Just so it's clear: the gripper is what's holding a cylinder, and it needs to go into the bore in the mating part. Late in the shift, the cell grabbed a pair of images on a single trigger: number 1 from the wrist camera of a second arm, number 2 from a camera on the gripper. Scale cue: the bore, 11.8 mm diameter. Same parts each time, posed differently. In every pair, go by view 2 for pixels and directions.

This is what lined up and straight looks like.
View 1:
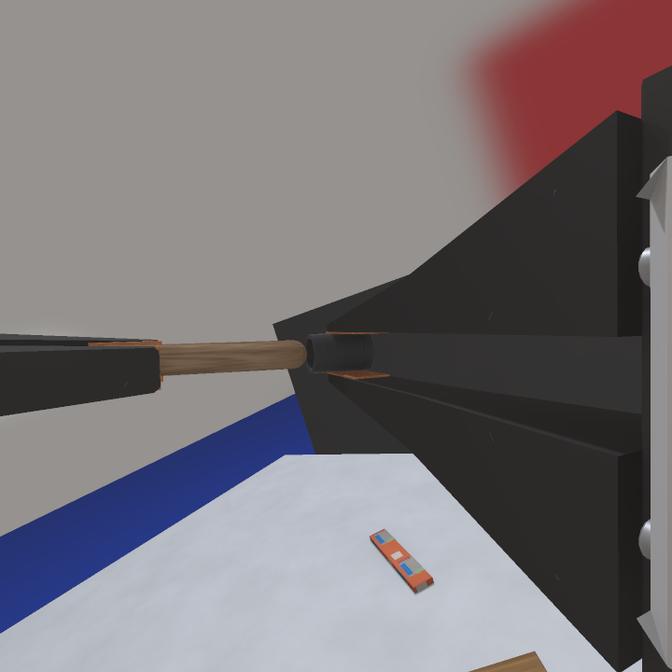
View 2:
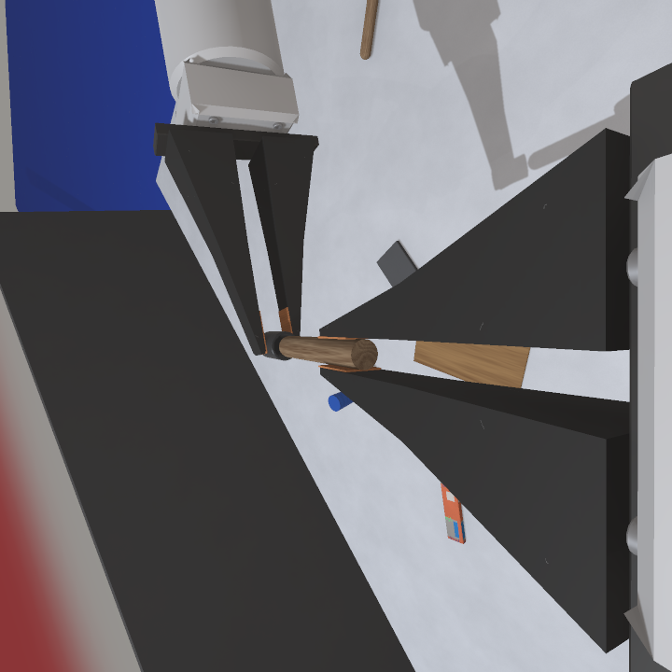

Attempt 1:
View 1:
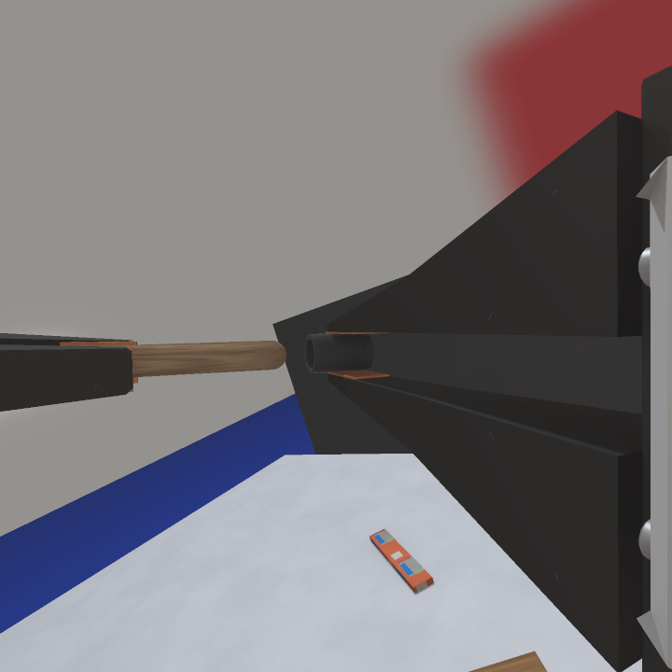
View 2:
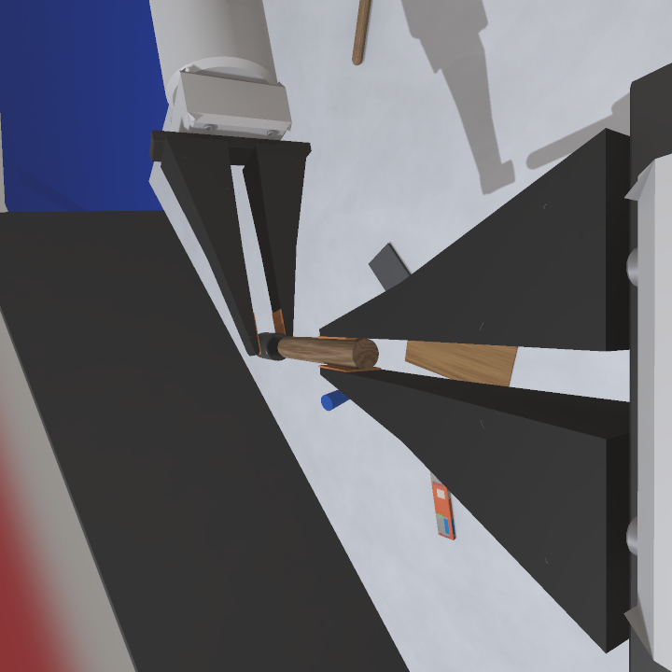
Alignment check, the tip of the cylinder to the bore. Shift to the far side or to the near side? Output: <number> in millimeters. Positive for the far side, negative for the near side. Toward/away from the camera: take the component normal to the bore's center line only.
0.2
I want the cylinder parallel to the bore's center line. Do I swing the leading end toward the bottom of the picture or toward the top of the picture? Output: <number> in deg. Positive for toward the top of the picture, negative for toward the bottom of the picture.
0
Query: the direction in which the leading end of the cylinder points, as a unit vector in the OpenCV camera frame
[-0.47, -0.01, 0.88]

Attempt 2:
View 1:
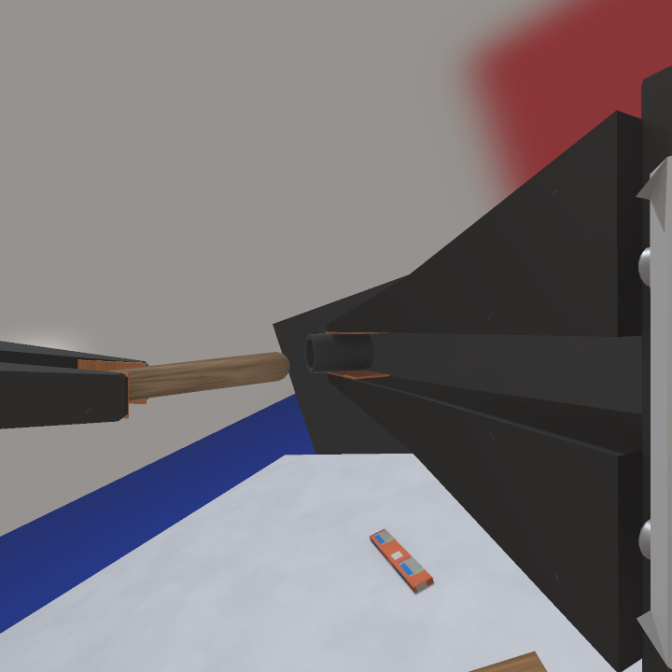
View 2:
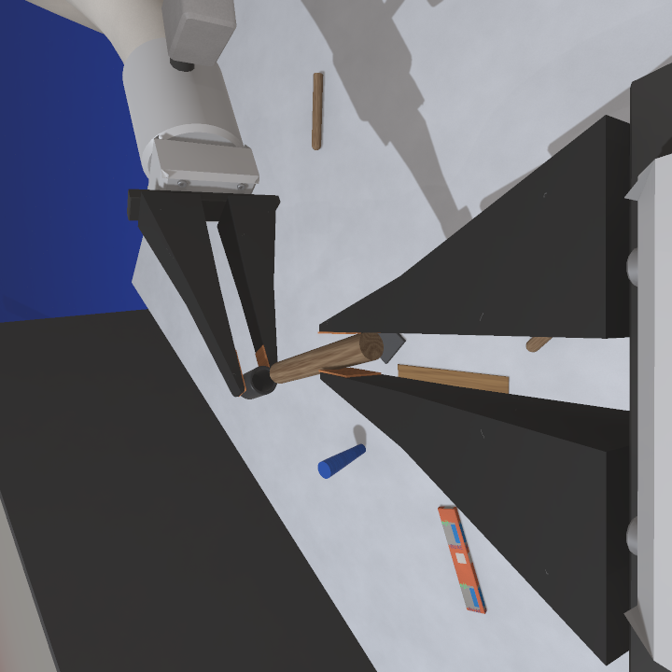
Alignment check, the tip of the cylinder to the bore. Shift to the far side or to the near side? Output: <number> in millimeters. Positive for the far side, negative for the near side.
-3.9
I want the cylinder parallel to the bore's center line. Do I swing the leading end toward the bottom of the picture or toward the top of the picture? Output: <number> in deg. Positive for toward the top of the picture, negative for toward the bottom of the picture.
-3
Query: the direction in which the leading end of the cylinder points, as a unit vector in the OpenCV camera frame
[-0.55, 0.21, 0.81]

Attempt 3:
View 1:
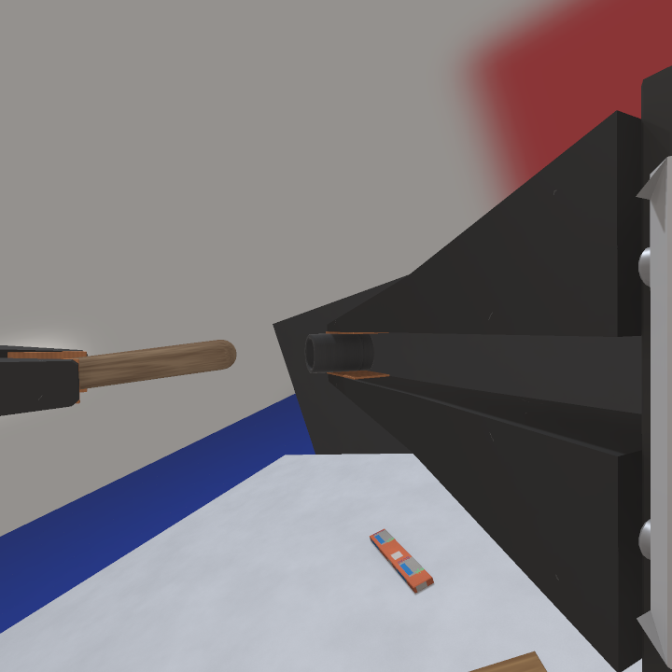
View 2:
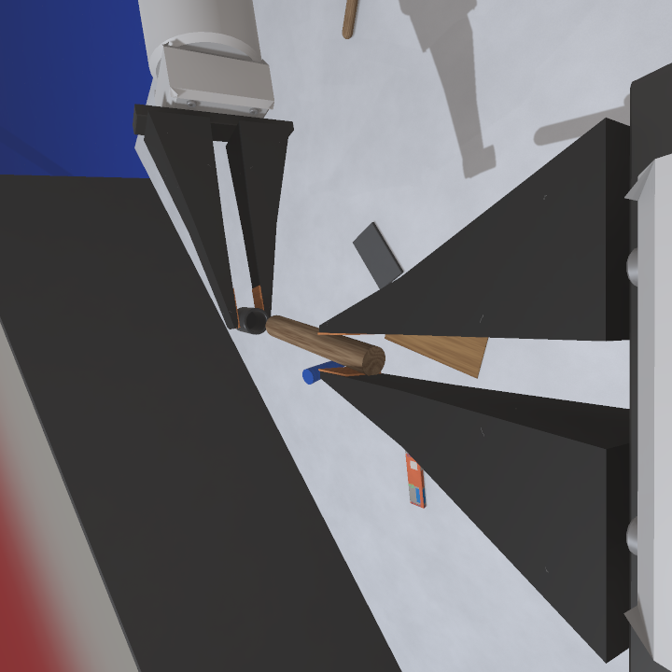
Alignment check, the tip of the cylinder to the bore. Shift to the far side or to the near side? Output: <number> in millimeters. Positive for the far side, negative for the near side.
1.6
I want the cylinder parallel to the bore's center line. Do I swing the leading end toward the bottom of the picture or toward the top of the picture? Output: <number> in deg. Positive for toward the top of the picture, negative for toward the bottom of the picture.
-5
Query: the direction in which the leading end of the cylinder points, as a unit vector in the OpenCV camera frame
[-0.59, -0.19, 0.78]

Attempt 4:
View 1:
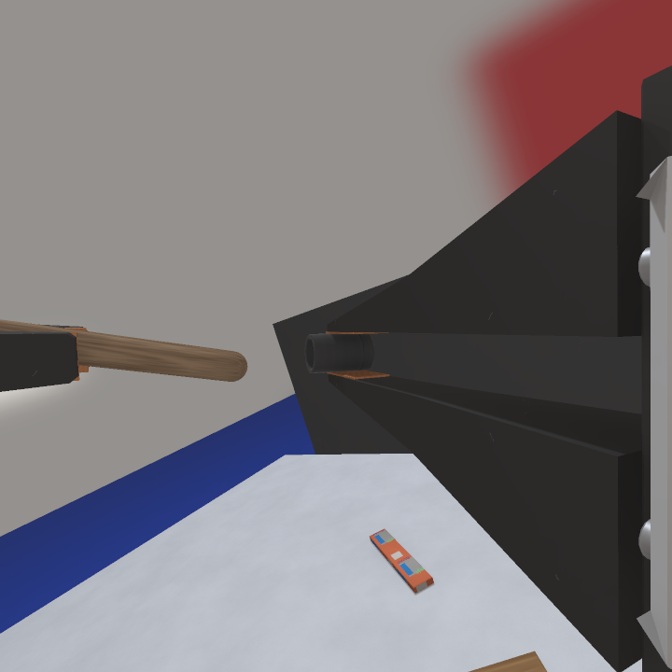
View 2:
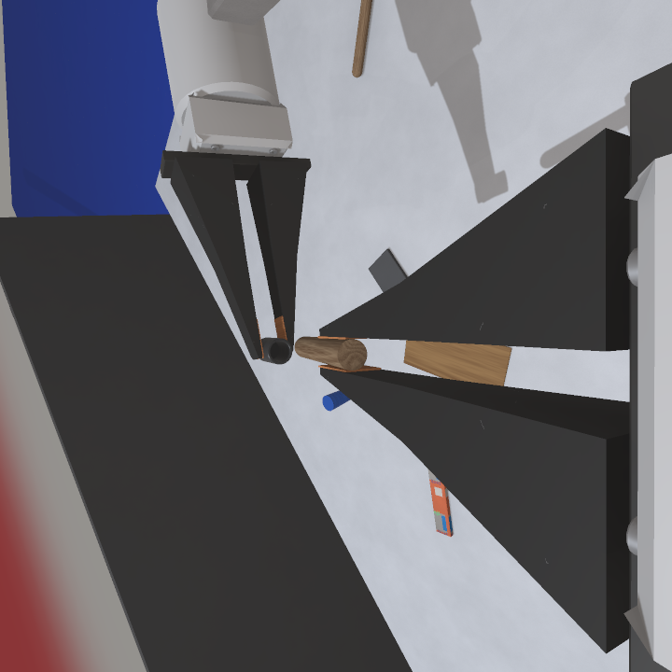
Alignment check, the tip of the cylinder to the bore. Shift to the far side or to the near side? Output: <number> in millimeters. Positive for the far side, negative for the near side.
-3.0
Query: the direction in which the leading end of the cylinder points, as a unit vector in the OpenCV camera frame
[-0.30, -0.01, 0.95]
